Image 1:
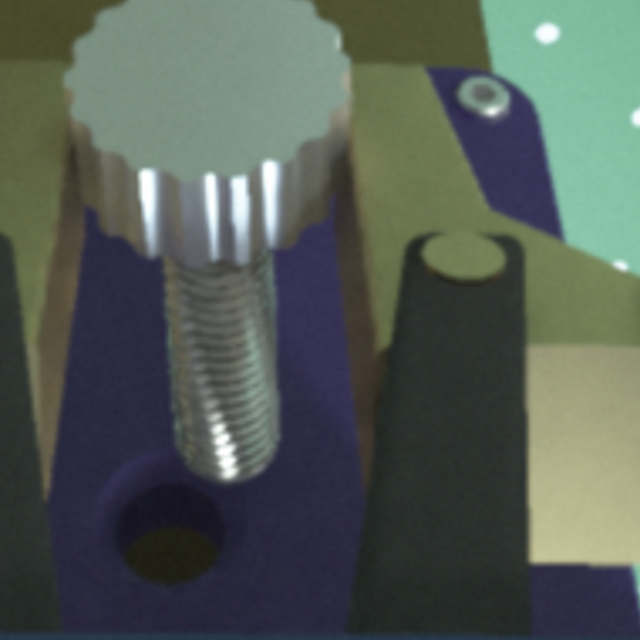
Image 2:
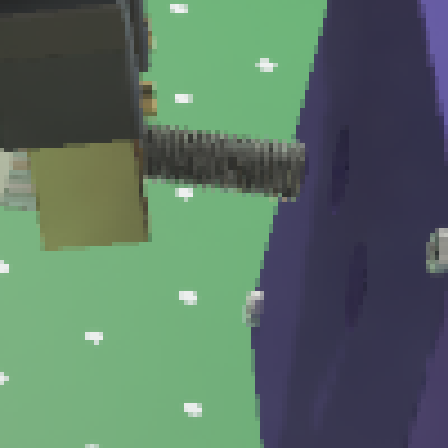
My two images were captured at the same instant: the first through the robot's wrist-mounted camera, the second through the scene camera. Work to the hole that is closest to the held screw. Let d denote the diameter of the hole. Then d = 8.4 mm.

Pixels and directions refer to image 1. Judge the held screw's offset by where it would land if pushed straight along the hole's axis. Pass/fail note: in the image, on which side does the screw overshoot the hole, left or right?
Right

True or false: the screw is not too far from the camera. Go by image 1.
False

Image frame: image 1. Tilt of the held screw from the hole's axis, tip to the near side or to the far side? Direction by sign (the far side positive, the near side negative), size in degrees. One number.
1

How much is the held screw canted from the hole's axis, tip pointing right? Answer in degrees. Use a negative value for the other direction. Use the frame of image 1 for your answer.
2

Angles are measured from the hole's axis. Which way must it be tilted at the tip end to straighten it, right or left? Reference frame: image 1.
left

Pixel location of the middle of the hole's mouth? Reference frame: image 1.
[170, 518]

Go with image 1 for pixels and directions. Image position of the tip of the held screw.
[227, 438]

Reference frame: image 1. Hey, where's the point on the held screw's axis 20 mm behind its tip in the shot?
[217, 257]

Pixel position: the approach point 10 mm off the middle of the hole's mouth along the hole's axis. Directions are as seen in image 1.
[168, 431]

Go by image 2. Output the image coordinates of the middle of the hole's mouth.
[339, 170]

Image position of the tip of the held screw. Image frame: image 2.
[299, 172]

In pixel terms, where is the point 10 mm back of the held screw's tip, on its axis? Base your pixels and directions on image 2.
[222, 162]

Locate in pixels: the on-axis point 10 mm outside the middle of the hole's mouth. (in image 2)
[260, 159]

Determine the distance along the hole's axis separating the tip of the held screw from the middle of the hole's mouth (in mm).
3.9

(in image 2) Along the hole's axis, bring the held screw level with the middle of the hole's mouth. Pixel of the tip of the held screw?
[330, 176]

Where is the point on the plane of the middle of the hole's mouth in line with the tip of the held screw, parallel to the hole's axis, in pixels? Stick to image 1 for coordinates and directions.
[227, 472]

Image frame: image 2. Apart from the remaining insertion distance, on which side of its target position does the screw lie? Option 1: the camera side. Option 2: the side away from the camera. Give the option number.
2

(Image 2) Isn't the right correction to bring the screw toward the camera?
Yes
